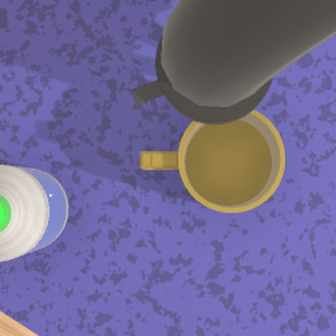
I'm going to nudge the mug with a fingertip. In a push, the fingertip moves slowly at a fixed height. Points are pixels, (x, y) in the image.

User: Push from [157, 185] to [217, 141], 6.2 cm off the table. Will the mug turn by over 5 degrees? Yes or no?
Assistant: Yes
